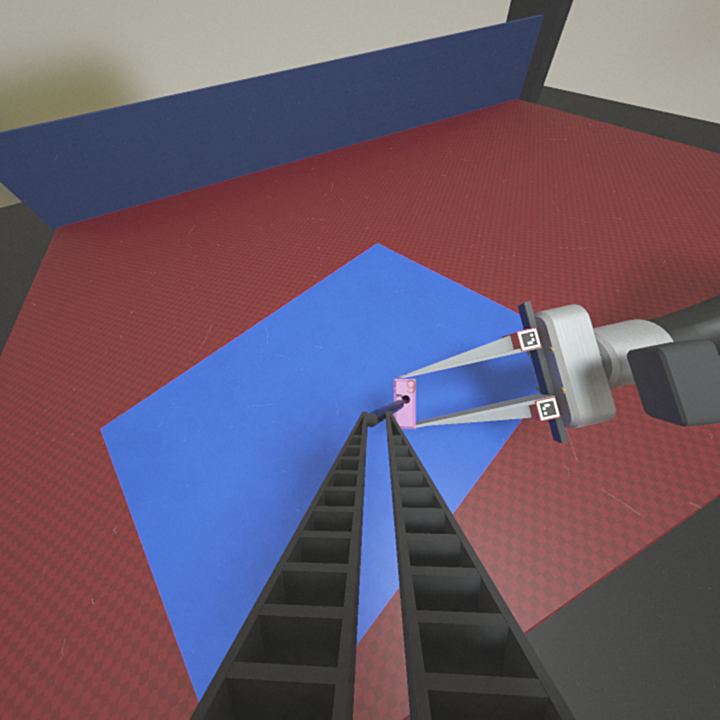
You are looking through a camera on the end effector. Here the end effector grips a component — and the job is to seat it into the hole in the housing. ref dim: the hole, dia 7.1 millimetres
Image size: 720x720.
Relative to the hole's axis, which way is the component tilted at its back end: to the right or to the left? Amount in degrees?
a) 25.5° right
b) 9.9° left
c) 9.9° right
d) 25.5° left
b
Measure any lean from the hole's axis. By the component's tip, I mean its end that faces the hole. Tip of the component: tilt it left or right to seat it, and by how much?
Left by 9.9°
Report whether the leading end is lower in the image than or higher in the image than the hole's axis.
lower
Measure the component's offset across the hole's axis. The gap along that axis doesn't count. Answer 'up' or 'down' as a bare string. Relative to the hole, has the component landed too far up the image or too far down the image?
down
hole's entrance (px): (405, 399)
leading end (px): (399, 404)
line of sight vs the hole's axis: 4.6°
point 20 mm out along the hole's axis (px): (405, 401)
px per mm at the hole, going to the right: 1.3
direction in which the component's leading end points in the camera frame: [0.34, 0.05, 0.94]
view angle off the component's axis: 13.2°
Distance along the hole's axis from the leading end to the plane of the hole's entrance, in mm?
Unclear when looking along the axis: about 17 to 39 mm. A look from the side would help.
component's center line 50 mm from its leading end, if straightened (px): (396, 414)
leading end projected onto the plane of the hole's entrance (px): (400, 401)
